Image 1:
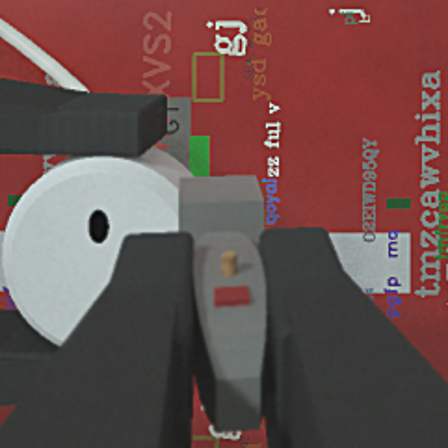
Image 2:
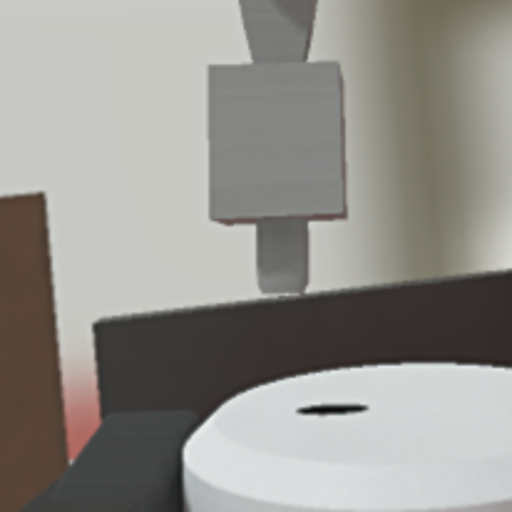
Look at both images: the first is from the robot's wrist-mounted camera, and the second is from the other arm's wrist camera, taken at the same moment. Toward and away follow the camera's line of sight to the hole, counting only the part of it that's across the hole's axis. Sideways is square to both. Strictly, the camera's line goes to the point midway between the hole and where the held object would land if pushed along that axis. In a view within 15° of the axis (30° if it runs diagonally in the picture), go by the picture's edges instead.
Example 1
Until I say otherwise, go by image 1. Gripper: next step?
Swing the held part's rear end 6.2° left and 5.8° away from the camera, pivoting on its tip. Shift the held part 16 mm left and 17 mm away from the camera. Then push it straight in.

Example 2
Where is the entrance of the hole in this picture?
[98, 226]

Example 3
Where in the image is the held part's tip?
[216, 204]

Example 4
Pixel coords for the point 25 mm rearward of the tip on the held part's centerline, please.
[221, 250]

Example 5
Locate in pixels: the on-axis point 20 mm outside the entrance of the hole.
[65, 267]

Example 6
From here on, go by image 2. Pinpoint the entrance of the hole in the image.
[332, 409]

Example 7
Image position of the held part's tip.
[283, 294]

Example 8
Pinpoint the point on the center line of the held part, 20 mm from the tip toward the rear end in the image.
[280, 109]

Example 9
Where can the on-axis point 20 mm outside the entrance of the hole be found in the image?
[332, 179]

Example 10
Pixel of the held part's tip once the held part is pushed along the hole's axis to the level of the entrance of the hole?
[283, 357]

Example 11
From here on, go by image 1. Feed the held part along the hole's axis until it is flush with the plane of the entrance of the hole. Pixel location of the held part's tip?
[220, 193]

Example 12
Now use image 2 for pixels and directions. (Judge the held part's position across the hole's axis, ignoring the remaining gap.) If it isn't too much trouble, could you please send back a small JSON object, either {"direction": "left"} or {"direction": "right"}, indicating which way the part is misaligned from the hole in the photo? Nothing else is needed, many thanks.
{"direction": "left"}

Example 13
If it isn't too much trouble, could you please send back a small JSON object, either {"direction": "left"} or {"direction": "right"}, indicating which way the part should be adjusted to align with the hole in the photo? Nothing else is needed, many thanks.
{"direction": "right"}

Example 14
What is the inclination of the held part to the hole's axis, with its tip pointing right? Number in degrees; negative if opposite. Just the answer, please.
1.2

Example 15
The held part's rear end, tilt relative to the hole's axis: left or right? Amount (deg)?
1.2° left

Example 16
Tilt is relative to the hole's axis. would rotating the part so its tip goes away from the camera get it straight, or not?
yes

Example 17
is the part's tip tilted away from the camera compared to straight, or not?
no
